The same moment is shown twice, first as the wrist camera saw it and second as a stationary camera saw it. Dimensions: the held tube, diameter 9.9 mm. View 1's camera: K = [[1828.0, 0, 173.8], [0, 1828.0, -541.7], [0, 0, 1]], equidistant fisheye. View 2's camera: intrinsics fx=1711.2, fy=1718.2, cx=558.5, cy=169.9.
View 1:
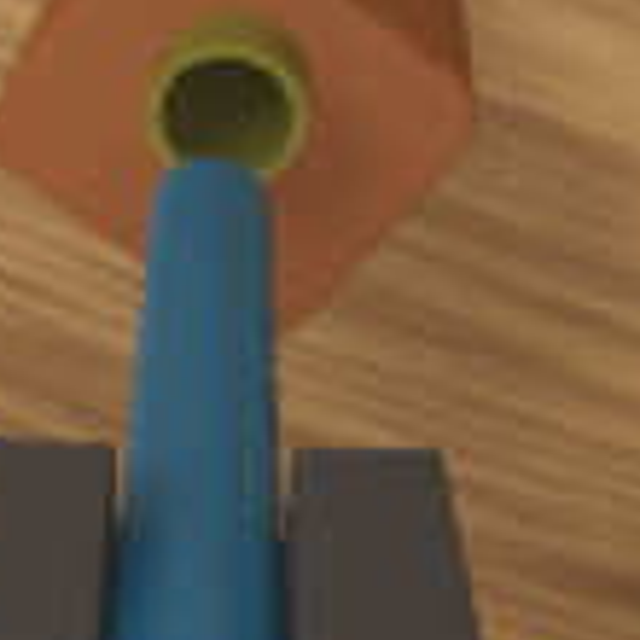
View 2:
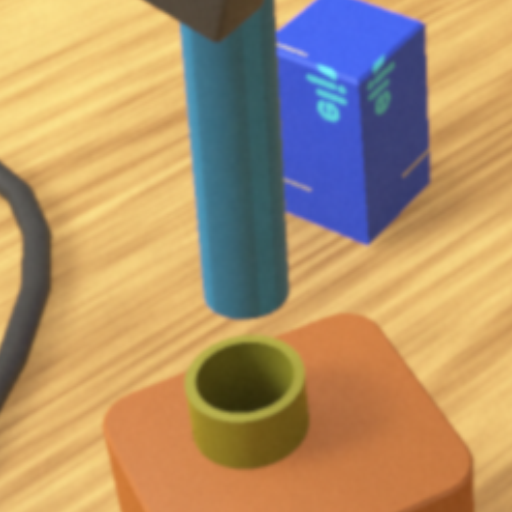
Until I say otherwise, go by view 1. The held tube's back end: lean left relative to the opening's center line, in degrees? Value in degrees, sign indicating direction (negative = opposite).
-4

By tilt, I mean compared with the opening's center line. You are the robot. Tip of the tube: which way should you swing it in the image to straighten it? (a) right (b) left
a

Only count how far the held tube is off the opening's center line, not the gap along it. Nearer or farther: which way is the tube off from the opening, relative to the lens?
Farther

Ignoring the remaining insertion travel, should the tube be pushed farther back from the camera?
No.
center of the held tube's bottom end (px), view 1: (210, 211)
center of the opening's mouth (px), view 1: (226, 117)
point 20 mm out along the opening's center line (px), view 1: (206, 217)
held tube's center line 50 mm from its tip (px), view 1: (199, 586)
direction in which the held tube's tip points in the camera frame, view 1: [0.03, -0.06, 1.00]
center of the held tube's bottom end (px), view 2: (246, 292)
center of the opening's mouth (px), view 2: (244, 377)
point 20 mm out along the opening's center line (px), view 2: (228, 255)
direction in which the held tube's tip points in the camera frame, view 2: [-0.05, 0.81, 0.59]
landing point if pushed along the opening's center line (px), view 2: (258, 382)
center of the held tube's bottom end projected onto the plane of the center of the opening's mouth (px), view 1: (225, 136)

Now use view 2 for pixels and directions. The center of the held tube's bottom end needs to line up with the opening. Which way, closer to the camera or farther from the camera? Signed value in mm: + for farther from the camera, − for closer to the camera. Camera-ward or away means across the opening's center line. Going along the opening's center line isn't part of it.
1.2

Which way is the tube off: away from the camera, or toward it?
toward
